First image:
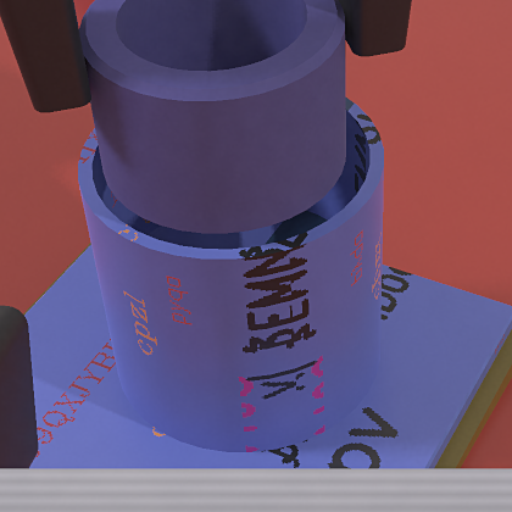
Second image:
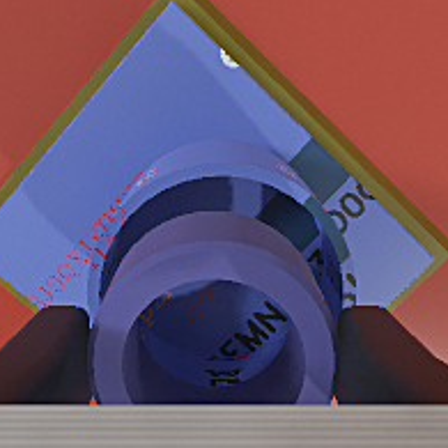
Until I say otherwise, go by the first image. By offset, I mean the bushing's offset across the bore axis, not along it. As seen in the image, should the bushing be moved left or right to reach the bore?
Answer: Right
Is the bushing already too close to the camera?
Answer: Yes
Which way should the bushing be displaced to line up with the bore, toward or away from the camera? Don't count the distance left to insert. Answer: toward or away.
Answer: away
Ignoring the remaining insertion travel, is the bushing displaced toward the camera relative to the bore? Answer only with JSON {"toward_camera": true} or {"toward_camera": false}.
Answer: {"toward_camera": true}
